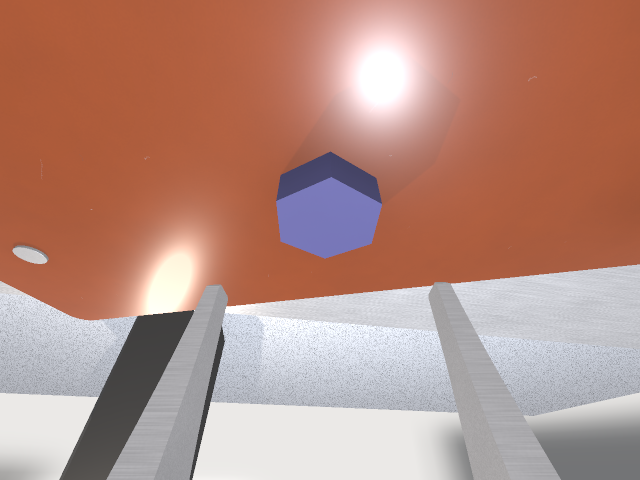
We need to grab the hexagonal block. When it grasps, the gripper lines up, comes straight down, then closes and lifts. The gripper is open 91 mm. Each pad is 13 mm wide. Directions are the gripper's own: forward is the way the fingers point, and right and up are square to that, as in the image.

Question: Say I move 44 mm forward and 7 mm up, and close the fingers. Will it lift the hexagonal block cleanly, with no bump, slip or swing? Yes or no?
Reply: Yes

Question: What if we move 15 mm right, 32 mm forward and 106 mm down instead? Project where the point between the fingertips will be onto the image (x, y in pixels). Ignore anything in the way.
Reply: [346, 323]

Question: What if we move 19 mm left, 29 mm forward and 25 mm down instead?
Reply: [294, 268]

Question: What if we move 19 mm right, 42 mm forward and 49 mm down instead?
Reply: [355, 273]
